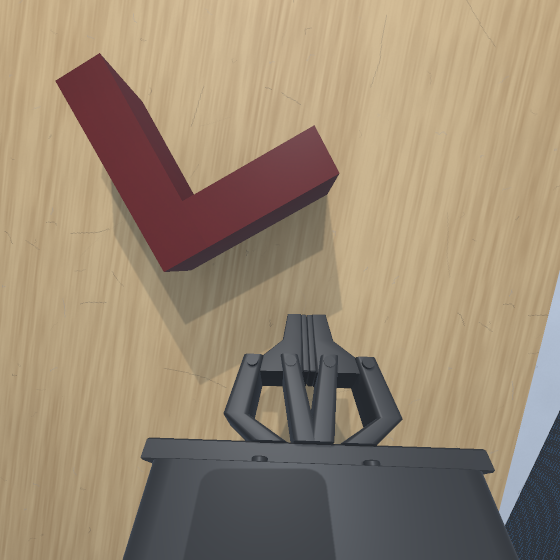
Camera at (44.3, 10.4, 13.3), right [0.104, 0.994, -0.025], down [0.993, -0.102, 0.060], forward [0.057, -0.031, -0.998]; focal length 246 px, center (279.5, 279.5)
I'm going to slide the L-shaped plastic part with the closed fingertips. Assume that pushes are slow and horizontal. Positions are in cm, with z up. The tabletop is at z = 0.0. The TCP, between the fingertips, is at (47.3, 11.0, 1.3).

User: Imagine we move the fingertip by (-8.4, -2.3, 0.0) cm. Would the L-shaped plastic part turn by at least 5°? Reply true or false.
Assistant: true

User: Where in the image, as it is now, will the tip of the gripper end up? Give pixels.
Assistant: (239, 154)

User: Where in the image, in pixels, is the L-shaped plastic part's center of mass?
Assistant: (197, 185)

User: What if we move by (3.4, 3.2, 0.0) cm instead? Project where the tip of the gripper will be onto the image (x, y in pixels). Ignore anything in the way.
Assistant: (376, 384)
